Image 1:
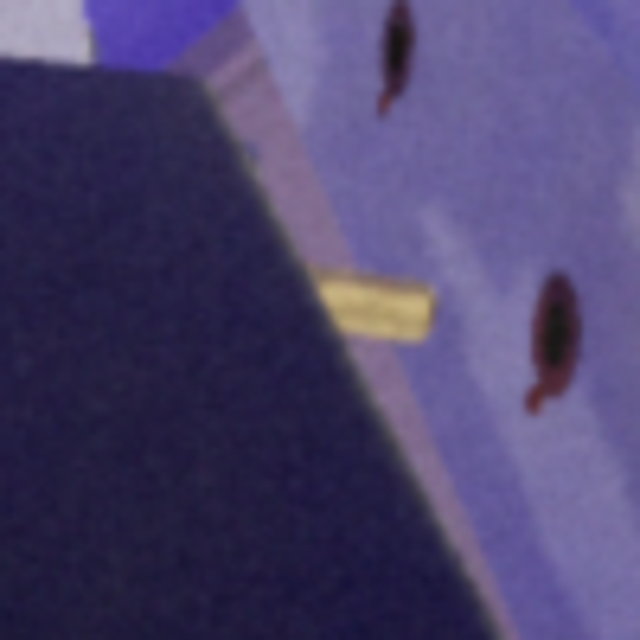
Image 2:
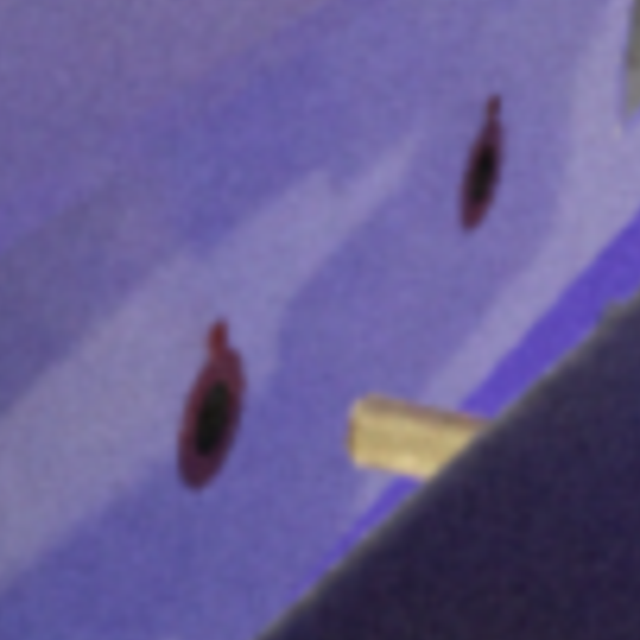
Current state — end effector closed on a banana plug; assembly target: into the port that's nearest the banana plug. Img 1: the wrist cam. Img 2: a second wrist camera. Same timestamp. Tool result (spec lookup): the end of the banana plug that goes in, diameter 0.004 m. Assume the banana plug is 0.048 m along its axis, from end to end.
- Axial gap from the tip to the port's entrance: 7 mm
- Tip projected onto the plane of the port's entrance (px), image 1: [541, 316]
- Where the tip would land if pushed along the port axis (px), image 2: [234, 392]
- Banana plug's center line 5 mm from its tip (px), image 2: [439, 444]
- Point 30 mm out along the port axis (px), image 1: [83, 321]
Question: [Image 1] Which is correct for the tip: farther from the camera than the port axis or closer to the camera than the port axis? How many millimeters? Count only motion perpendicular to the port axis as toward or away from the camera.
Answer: 2 mm farther
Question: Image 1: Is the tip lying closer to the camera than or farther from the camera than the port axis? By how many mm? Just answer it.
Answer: 2 mm farther
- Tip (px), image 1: [431, 314]
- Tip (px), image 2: [352, 427]
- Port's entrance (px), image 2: [211, 418]
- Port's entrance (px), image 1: [555, 335]
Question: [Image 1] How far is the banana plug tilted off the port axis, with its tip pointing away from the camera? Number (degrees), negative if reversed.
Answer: -8
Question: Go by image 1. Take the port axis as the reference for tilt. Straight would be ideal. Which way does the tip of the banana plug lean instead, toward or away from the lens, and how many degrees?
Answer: Toward the lens, 8°
